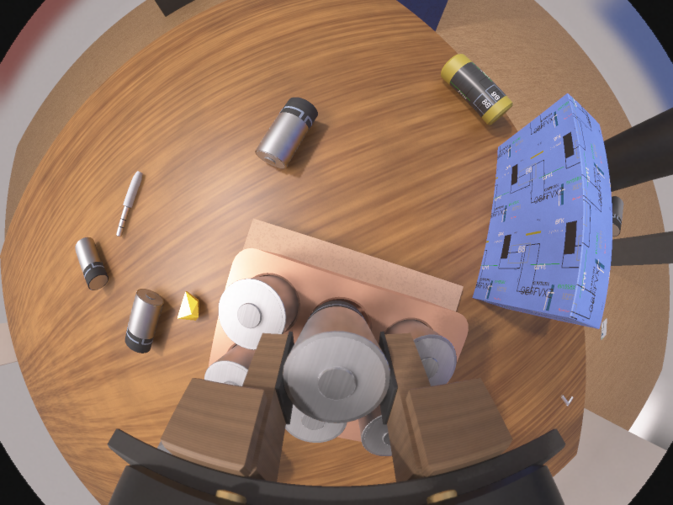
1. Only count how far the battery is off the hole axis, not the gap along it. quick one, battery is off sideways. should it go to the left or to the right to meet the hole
to the right
